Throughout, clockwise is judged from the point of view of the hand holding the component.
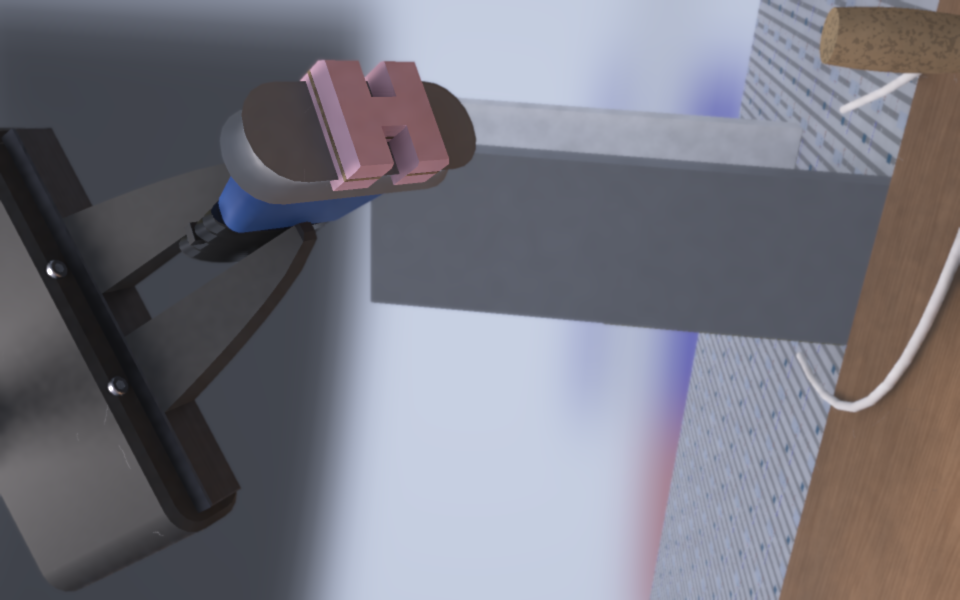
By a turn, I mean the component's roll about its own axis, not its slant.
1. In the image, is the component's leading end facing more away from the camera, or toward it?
toward
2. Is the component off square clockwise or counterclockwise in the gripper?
counterclockwise
